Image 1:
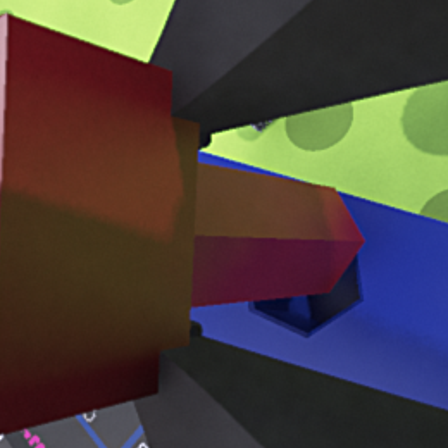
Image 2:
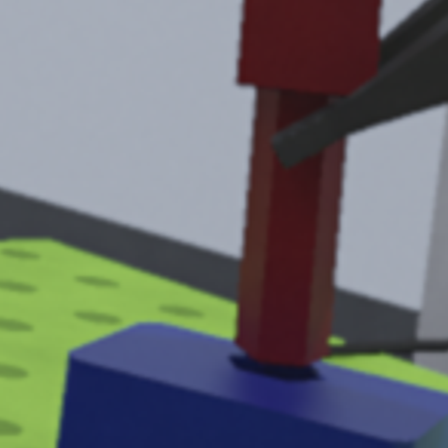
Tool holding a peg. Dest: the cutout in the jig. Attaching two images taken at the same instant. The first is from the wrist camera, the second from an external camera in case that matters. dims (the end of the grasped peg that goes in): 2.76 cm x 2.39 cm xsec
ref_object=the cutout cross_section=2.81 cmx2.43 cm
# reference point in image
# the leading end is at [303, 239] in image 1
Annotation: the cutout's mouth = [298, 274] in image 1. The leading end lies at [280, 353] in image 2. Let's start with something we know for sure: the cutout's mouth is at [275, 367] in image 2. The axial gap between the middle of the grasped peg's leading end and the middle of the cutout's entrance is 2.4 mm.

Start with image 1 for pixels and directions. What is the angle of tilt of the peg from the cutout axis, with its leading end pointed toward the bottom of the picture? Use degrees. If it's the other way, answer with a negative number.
-6
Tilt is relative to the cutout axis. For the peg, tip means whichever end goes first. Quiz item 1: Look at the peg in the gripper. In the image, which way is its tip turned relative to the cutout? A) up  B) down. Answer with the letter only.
A
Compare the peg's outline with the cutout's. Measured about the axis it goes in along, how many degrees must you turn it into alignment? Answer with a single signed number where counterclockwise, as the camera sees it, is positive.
-18 degrees
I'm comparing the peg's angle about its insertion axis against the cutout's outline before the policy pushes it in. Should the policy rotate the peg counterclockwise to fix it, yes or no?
No.
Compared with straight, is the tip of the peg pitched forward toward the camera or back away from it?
The tip is pitched forward toward the camera.
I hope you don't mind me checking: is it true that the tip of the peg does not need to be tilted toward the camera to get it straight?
Yes
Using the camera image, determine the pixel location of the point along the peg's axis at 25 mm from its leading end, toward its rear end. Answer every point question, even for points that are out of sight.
[253, 237]
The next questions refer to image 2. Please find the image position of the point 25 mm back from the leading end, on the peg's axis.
[287, 268]
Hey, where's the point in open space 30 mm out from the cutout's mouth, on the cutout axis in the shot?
[289, 263]
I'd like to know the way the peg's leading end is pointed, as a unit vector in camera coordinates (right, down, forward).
[-0.07, 1.00, 0.06]
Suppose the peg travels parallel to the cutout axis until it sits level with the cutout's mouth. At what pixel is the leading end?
[279, 361]
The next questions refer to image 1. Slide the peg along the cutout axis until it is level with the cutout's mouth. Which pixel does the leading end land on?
[306, 240]
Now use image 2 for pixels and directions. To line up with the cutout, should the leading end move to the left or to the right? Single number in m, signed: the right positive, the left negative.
-0.0008
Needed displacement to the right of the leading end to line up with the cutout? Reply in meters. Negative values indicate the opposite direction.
-0.0008
